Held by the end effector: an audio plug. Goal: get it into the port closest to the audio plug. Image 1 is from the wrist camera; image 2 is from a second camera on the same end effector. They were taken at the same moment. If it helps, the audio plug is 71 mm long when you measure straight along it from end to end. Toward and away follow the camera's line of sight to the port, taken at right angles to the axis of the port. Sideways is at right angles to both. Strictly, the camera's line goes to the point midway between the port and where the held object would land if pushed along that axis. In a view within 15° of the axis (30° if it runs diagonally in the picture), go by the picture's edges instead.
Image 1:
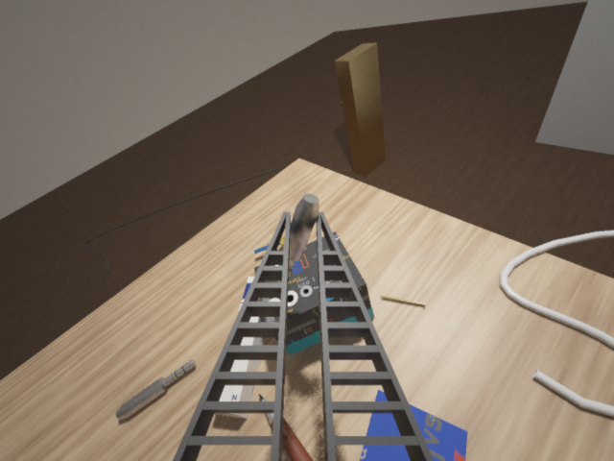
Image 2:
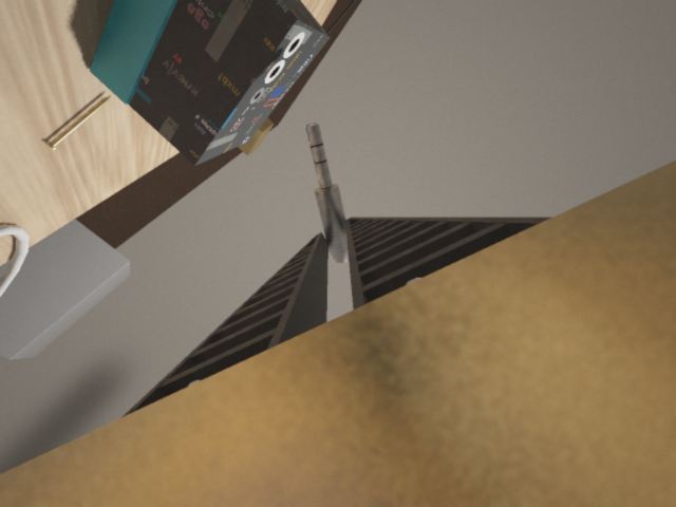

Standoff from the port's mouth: 2.6 cm
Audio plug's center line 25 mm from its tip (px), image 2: [324, 177]
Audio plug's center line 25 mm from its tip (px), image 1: [290, 258]
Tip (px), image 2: [311, 123]
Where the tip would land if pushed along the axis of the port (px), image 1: [293, 301]
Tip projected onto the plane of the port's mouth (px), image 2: [268, 75]
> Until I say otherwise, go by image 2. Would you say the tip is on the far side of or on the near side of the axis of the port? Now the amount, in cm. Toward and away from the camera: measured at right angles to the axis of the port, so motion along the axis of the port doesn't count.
0.3 cm to the near side
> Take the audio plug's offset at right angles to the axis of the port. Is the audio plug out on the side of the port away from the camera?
No
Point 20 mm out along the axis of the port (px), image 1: [280, 284]
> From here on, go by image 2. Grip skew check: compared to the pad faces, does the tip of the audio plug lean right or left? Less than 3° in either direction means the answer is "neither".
Right
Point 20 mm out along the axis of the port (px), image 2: [307, 108]
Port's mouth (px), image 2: [274, 71]
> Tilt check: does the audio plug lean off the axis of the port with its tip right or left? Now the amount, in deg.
31° right
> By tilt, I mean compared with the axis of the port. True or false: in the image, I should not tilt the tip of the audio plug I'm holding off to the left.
False
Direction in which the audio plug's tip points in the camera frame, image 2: [-0.21, -0.89, -0.41]
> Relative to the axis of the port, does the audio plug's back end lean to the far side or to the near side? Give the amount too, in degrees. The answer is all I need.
6° to the far side
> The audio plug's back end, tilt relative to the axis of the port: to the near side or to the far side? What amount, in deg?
6° to the far side
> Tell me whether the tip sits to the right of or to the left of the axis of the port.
Left
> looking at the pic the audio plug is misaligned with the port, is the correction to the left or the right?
to the right
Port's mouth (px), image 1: [289, 298]
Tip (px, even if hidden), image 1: [281, 283]
